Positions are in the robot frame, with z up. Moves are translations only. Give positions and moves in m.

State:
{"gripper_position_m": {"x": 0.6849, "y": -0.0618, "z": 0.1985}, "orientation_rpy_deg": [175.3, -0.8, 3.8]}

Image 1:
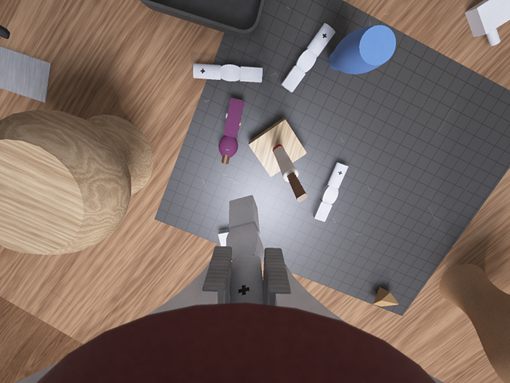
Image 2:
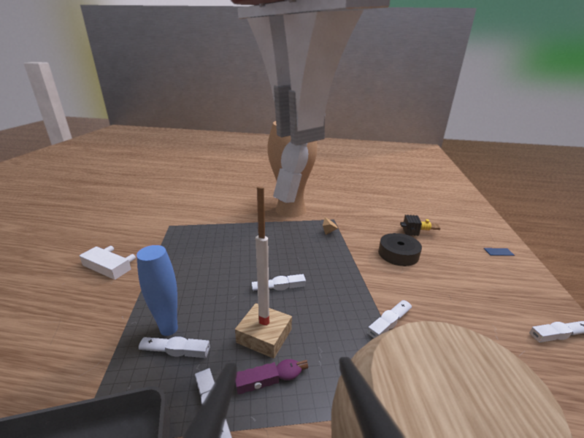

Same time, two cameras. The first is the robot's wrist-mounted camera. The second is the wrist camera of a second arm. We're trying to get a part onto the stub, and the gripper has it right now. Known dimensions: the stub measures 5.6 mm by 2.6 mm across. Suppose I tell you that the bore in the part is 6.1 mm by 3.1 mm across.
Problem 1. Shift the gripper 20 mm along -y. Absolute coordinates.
{"x": 0.6849, "y": -0.0818, "z": 0.1985}
